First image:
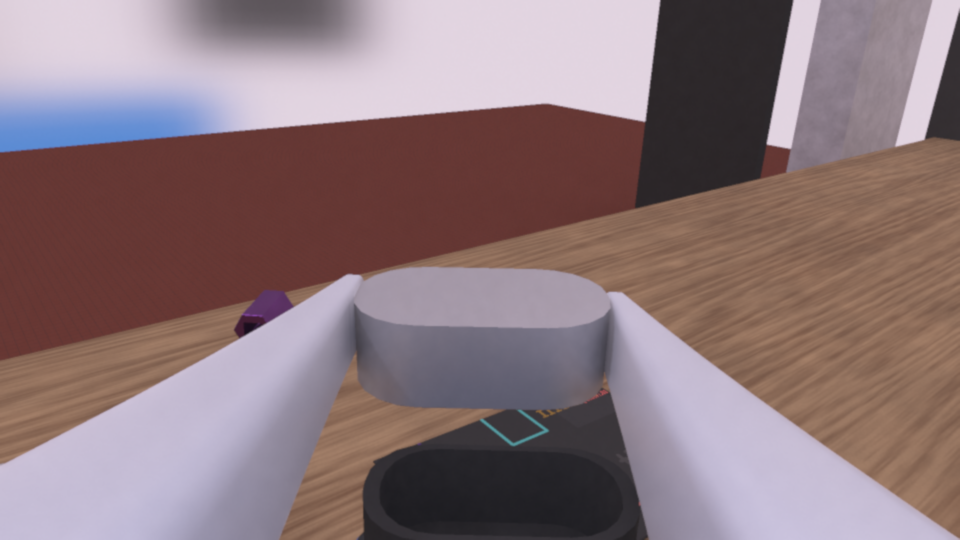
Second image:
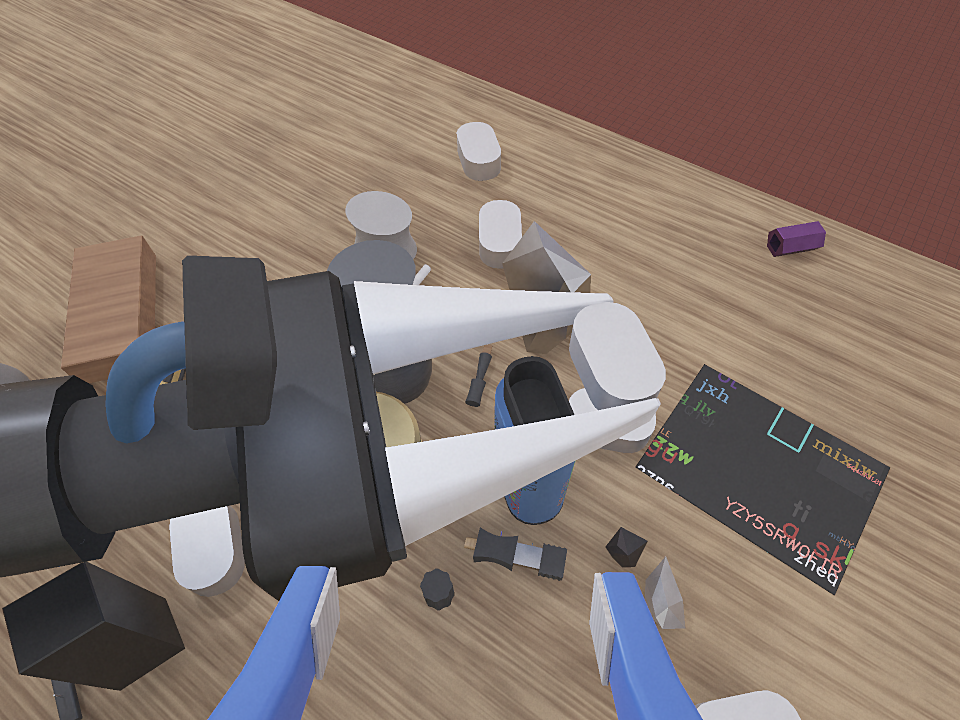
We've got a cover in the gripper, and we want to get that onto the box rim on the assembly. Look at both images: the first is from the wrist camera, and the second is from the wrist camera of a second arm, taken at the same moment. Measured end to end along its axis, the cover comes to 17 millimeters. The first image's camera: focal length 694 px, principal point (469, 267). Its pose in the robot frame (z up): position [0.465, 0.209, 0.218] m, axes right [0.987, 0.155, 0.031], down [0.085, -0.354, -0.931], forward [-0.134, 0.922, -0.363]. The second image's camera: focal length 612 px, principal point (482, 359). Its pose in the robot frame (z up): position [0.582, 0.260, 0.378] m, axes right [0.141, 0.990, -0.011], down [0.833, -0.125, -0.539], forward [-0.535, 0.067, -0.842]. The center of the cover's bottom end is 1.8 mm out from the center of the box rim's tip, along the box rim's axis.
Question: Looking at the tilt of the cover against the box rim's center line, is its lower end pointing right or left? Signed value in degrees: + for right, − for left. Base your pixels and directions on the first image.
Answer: 0.9

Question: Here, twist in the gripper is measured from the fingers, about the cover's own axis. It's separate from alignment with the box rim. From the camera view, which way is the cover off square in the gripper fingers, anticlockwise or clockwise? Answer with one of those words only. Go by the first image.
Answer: anticlockwise

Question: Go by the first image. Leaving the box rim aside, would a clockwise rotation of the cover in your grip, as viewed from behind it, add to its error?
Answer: No

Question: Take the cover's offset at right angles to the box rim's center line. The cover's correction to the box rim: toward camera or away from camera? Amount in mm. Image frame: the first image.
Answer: Toward camera, 34.7 mm.

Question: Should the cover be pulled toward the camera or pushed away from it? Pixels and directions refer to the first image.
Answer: pulled
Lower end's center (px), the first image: (480, 370)
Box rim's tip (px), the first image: (500, 489)
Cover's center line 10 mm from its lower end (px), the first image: (481, 327)
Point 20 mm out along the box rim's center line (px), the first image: (506, 381)
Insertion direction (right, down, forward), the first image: [-0.03, 0.93, 0.36]
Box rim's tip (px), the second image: (539, 398)
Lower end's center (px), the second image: (611, 370)
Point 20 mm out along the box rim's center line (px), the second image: (542, 374)
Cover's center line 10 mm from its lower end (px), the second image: (615, 357)
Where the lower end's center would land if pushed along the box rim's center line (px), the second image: (610, 372)
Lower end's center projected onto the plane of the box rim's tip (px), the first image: (479, 378)

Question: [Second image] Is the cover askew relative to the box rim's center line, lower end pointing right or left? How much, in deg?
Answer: 0.0°
